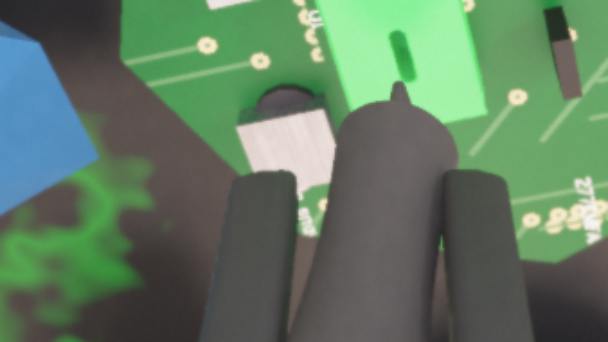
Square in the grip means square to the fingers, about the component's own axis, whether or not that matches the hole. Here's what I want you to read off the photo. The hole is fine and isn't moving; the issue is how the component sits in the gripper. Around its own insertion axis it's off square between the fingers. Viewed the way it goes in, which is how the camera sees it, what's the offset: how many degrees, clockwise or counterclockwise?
17 degrees counterclockwise
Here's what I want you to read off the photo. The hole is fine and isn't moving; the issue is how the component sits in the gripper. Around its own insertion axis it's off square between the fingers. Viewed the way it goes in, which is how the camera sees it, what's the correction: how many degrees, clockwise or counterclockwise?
17 degrees clockwise
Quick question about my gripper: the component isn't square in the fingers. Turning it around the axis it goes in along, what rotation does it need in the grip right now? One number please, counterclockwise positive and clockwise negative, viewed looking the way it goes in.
-17°
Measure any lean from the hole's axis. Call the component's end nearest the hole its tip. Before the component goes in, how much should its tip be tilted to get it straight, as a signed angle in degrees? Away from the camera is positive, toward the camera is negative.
+2°
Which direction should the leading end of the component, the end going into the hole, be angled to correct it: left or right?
left
